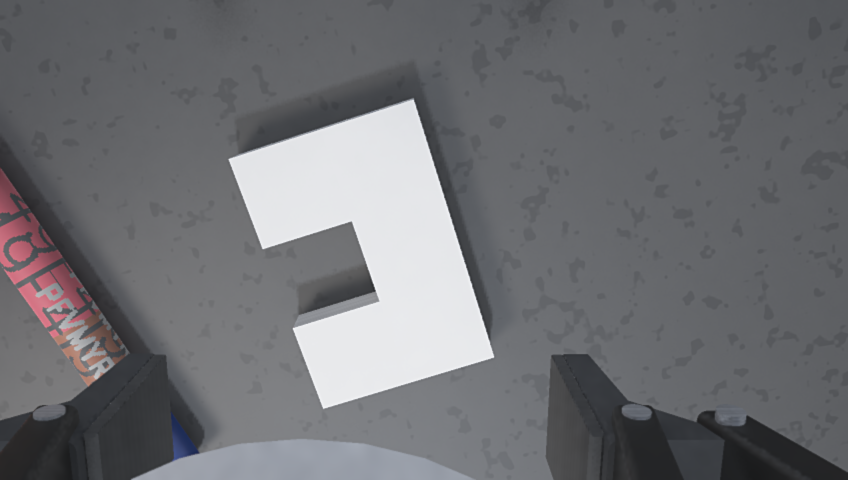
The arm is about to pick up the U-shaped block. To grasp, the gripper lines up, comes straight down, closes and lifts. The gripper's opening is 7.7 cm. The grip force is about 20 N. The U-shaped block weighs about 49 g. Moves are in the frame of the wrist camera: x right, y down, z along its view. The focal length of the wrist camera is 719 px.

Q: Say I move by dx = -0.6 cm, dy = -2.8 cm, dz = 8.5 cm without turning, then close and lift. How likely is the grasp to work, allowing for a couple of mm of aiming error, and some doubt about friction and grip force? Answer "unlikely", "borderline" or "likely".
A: likely
